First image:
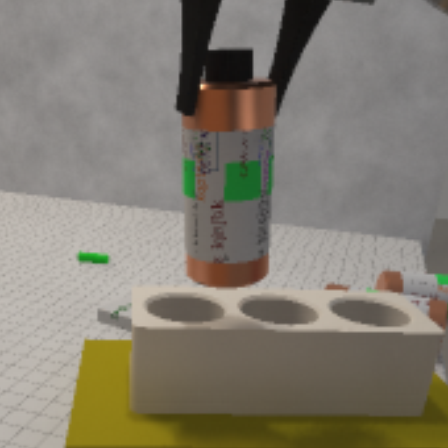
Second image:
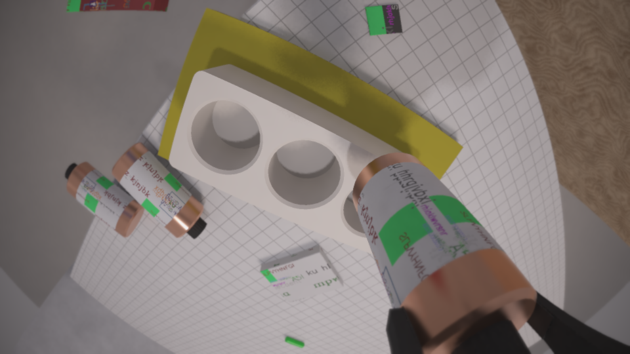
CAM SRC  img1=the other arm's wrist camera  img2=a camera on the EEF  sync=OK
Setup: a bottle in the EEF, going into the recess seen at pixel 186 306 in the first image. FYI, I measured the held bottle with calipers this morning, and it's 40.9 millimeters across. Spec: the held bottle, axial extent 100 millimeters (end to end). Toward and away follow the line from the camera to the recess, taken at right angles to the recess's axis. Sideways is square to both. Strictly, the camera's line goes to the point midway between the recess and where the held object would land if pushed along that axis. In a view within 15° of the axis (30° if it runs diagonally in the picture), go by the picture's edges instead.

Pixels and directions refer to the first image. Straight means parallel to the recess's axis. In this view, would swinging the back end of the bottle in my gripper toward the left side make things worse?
Yes
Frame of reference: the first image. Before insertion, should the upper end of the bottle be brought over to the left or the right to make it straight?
right
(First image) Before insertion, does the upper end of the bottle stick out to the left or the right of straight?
left
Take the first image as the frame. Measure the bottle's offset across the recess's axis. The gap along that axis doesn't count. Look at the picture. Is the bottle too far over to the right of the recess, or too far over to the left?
right
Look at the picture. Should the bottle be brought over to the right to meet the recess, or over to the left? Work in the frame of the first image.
left
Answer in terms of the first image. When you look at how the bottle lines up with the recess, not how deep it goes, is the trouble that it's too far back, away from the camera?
No
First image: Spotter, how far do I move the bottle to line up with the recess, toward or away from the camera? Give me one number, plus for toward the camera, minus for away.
-25 mm
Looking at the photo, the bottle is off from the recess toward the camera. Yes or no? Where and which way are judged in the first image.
Yes
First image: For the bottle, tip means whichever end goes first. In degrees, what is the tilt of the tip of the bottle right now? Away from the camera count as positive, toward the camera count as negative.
+3°
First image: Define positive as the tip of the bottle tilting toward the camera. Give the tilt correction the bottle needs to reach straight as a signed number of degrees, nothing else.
3
